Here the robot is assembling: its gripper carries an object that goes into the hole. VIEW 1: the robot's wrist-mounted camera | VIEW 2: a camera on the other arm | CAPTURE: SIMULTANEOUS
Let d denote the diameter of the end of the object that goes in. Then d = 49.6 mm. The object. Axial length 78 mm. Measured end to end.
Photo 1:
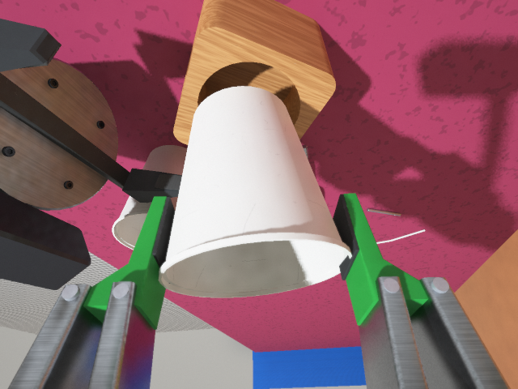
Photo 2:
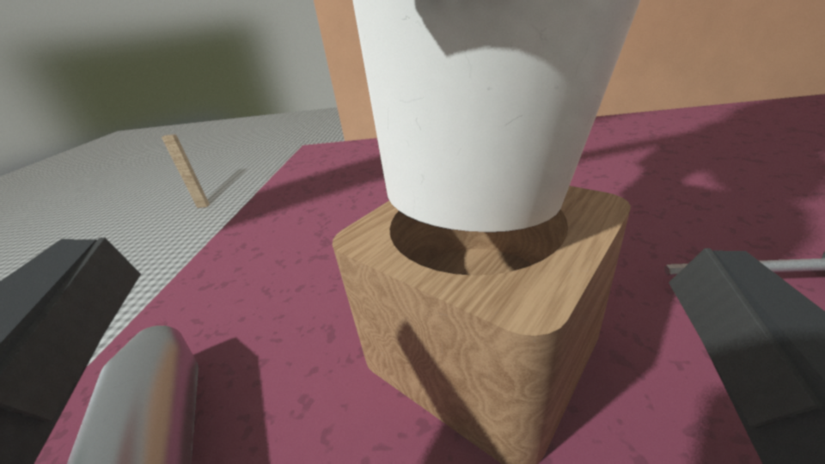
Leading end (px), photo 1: (241, 125)
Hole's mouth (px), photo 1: (249, 110)
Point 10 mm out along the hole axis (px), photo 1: (249, 122)
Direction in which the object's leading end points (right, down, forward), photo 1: [-0.11, -0.86, 0.51]
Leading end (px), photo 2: (471, 191)
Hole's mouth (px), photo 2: (474, 219)
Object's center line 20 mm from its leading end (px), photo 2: (477, 121)
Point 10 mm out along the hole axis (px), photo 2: (473, 192)
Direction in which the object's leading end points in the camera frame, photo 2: [0.00, 0.88, 0.48]
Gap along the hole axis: 12 mm
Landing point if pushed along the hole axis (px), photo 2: (472, 226)
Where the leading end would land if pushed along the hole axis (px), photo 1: (241, 110)
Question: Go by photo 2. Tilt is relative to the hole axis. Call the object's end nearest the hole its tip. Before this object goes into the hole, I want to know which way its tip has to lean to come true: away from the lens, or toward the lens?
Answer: Away from the lens
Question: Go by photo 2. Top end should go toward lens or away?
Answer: toward
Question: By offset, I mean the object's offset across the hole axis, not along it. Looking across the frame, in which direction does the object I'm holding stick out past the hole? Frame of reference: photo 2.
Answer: To the left.
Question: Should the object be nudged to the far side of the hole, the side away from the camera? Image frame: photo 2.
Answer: Yes
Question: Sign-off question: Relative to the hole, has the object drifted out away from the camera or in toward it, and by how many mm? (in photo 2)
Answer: In toward the camera, 4 mm
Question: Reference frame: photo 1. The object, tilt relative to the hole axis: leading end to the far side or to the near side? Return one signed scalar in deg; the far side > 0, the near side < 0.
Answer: -5
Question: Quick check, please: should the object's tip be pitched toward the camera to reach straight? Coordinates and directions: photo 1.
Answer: No
